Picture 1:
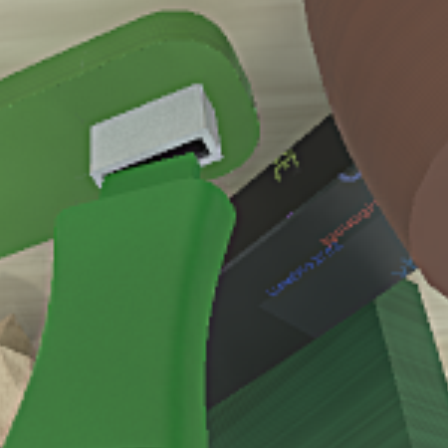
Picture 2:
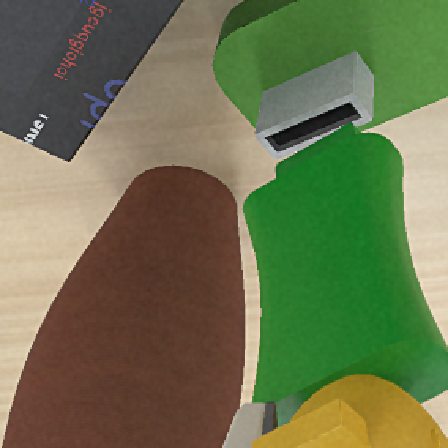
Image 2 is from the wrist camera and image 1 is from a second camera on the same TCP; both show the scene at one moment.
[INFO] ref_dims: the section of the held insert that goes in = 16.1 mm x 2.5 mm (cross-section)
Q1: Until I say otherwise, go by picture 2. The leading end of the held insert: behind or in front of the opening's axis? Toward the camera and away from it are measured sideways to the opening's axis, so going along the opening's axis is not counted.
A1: behind

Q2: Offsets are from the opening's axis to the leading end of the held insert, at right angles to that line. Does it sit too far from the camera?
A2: Yes.

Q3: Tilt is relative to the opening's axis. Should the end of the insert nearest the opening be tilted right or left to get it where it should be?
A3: right

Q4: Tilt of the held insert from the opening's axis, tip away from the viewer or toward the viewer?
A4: away

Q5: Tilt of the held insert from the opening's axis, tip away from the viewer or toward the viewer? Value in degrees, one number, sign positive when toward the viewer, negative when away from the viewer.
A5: -6
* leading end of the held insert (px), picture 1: (151, 169)
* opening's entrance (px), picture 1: (156, 165)
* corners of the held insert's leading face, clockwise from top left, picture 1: (106, 175), (193, 152), (199, 162), (113, 184)
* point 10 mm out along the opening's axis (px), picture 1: (159, 208)
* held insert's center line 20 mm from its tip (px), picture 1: (134, 268)
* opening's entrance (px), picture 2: (312, 127)
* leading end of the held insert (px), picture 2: (317, 147)
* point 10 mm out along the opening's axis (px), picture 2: (308, 167)
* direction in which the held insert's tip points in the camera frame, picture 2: [-0.15, -0.59, 0.80]
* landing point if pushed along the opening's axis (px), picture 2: (318, 135)
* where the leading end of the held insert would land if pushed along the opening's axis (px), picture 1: (151, 156)
